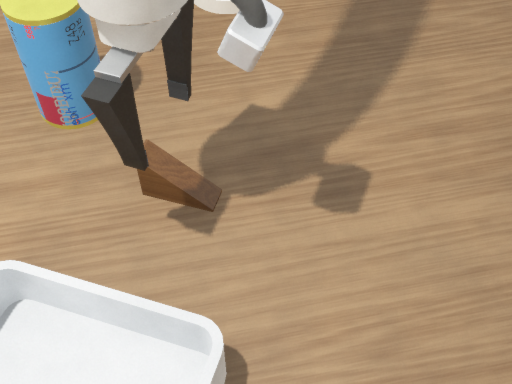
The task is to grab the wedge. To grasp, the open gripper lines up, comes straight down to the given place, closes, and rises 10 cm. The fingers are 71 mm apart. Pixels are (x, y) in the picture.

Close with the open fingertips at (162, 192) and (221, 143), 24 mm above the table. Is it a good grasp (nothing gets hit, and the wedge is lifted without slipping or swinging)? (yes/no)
no
